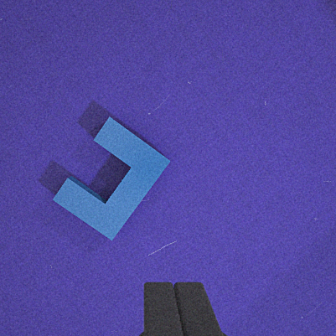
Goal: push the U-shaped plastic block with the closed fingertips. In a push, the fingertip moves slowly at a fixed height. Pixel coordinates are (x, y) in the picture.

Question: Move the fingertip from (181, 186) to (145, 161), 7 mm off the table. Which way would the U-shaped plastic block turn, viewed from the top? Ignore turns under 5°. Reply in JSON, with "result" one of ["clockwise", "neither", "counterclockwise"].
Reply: {"result": "counterclockwise"}
